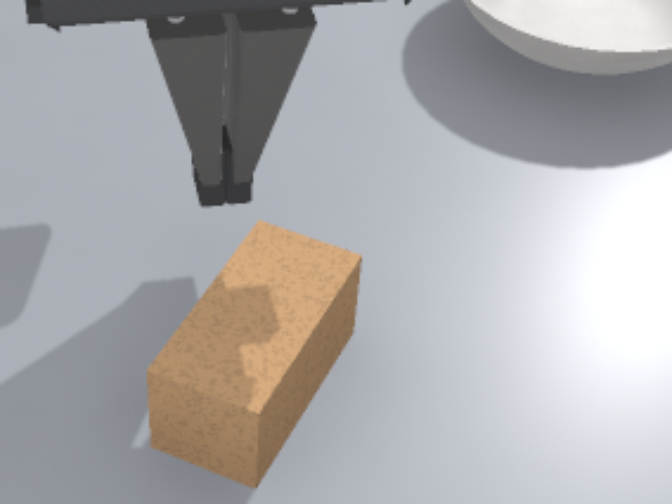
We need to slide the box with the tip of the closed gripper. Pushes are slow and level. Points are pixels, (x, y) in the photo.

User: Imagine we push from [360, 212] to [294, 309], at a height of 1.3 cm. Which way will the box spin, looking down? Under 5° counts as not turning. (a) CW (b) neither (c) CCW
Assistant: b
